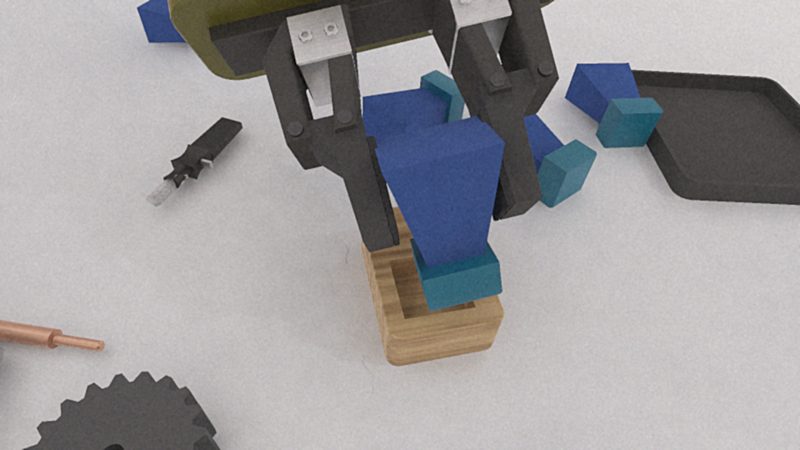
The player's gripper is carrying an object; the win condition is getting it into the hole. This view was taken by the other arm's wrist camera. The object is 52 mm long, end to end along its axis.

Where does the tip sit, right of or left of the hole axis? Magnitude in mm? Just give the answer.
9 mm right
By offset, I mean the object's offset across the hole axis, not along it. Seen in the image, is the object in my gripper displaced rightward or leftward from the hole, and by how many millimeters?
Rightward, 9 mm
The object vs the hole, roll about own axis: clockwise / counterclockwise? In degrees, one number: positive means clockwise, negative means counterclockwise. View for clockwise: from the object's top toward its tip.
3
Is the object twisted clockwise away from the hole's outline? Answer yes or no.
Yes
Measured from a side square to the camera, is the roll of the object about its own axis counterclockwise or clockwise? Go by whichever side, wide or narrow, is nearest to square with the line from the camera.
counterclockwise
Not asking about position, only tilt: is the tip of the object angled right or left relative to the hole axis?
right
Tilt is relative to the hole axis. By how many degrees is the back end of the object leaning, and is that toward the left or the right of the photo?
17°, toward the left.
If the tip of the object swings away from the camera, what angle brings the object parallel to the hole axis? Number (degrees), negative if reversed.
12
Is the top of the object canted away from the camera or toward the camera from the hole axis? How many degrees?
12° away
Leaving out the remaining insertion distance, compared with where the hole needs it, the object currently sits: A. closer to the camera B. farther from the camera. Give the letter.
A
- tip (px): (456, 281)
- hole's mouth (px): (430, 283)
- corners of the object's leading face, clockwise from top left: (418, 269), (479, 254), (500, 293), (431, 311)
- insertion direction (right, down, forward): [-0.05, 0.67, 0.74]
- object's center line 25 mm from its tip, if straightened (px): (468, 233)
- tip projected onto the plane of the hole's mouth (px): (452, 298)
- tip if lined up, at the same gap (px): (434, 265)
